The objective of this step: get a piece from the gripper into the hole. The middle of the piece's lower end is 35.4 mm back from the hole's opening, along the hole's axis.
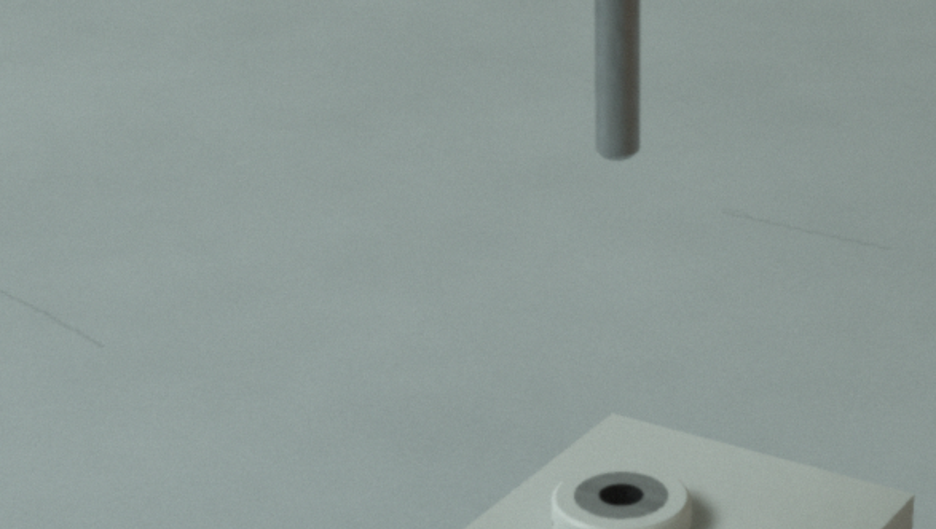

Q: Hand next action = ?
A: It's lined up and straight, so slide it straight in.
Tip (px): (617, 155)
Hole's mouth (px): (621, 495)
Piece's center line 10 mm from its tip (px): (617, 48)
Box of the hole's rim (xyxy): [598, 484, 643, 506]
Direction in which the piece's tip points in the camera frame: [0.01, 0.89, 0.45]
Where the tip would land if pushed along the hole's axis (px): (621, 495)
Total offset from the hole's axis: 0.1 mm
